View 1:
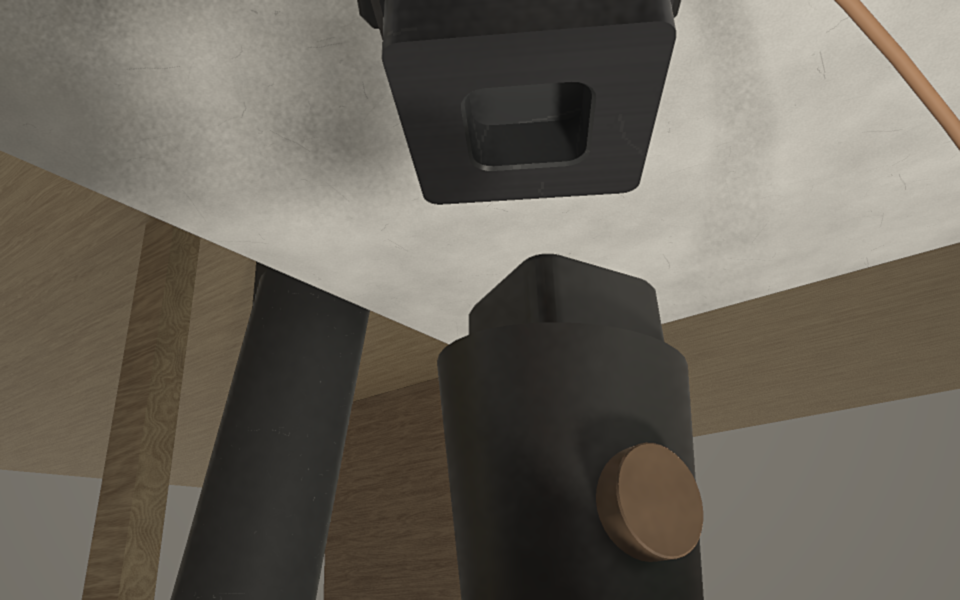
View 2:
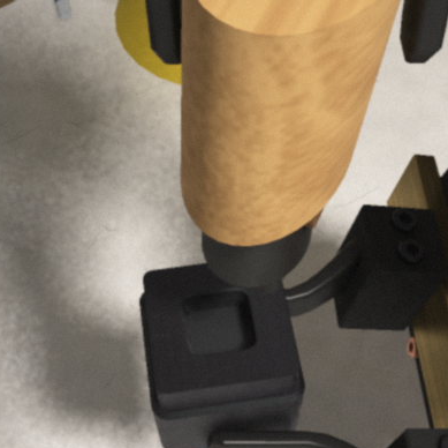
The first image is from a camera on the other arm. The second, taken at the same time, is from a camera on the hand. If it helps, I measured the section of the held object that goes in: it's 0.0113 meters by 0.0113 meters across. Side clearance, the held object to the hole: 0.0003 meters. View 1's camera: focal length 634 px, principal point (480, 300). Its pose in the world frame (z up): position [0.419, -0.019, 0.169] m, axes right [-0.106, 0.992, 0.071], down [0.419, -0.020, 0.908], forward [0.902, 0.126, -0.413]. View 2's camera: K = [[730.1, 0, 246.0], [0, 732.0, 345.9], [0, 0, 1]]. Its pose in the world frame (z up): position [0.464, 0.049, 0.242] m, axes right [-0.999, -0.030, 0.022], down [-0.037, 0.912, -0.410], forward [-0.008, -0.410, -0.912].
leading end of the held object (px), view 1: (558, 299)
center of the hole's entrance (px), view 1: (528, 130)
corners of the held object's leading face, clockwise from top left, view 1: (464, 314), (537, 248), (660, 283), (574, 338)
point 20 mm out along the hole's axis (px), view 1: (540, 319)
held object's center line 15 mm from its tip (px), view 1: (575, 501)
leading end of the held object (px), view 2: (253, 255)
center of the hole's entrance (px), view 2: (219, 321)
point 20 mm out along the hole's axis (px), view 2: (216, 255)
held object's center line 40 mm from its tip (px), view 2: (291, 24)
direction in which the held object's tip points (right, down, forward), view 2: [-0.09, 0.46, 0.88]
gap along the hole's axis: 21 mm
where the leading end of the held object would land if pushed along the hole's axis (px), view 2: (250, 323)
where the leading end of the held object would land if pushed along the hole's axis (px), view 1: (543, 90)

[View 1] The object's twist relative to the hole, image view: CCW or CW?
CW

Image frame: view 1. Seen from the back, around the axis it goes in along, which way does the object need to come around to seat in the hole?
Counterclockwise

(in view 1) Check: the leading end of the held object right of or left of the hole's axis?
right

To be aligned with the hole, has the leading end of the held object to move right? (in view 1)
no

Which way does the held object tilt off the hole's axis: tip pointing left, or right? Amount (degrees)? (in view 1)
0°

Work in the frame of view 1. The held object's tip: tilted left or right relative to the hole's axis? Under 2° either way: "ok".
ok

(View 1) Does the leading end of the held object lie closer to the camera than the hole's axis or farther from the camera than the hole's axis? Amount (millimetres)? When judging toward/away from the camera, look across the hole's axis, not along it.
closer, 5 mm

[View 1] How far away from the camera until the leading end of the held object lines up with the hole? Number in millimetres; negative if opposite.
5

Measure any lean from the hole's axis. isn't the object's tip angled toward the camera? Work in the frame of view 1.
no

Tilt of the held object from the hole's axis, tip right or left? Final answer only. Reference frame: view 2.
left

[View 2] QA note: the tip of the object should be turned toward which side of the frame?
Right
